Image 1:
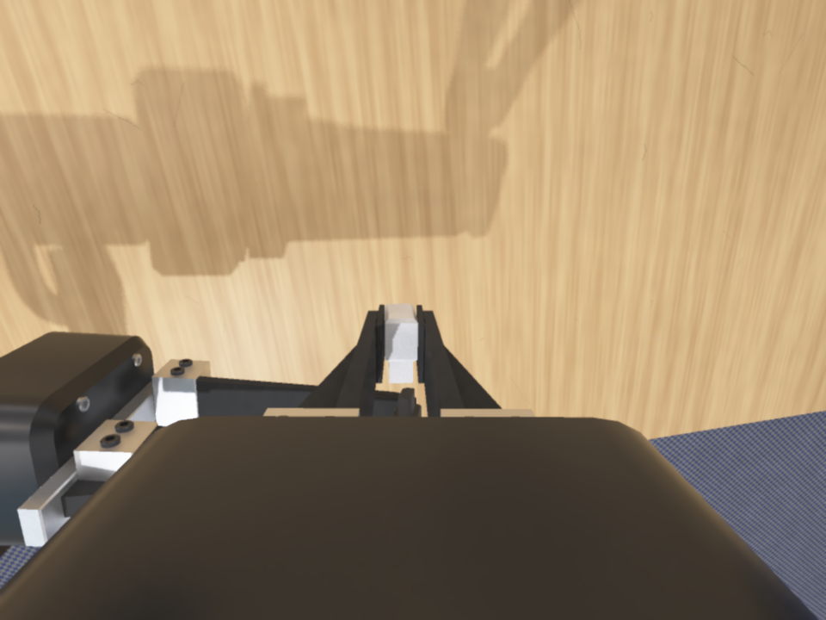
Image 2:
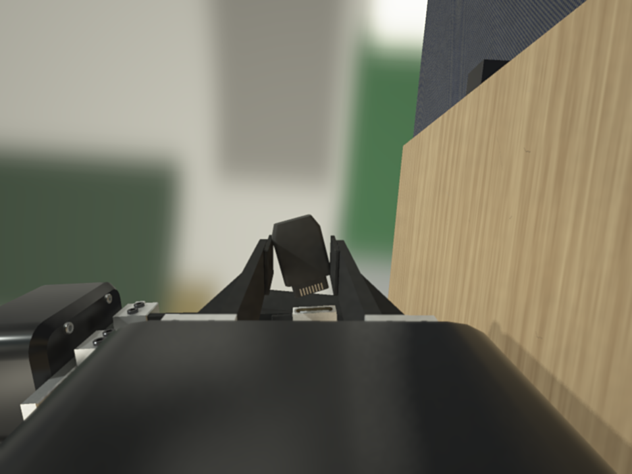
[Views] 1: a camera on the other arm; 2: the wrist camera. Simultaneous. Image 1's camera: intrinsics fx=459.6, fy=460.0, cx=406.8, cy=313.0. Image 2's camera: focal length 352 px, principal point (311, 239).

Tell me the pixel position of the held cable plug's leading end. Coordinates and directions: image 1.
(406, 392)

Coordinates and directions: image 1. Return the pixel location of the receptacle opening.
(399, 371)

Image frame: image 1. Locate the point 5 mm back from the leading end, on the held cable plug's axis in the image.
(406, 405)

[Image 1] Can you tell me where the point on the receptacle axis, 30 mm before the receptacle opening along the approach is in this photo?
(399, 442)

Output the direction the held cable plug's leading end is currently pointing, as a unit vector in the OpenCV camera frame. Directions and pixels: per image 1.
[-0.01, -1.00, -0.06]

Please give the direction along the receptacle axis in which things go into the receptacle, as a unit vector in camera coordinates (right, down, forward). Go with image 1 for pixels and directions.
[0.01, -0.97, -0.26]

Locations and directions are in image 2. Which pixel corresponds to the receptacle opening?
(314, 309)

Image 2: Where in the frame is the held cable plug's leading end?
(311, 292)

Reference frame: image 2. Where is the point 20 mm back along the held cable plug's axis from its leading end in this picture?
(301, 254)

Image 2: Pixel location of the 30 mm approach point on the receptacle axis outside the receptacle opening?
(311, 250)

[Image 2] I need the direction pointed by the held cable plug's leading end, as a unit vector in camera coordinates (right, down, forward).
[0.25, 0.95, 0.19]

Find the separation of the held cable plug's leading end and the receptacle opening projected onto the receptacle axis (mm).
8.3

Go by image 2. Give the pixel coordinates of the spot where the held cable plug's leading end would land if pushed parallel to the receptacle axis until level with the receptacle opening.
(312, 307)

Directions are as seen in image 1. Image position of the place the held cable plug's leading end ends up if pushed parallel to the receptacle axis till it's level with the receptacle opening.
(406, 372)

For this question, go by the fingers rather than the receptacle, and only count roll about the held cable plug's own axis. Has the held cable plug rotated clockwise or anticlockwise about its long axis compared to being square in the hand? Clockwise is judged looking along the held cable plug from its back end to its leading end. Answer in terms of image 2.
Anticlockwise

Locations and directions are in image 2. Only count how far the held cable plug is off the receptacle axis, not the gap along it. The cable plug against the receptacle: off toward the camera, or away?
away

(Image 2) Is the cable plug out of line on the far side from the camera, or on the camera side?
On the far side from the camera, 2.5 mm.

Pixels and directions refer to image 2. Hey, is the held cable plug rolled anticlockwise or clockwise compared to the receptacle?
Anticlockwise

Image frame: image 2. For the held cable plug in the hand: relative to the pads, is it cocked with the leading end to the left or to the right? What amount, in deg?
15° right

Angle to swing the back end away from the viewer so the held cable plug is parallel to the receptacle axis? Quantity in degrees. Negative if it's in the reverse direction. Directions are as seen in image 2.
-1

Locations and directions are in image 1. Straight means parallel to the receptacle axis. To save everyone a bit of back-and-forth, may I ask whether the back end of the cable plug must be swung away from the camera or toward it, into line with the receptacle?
Away

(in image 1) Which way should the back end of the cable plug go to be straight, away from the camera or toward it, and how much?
Away from the camera, 11 degrees.

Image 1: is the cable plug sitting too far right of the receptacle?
yes

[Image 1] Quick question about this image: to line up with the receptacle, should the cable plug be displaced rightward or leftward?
It should be displaced leftward.
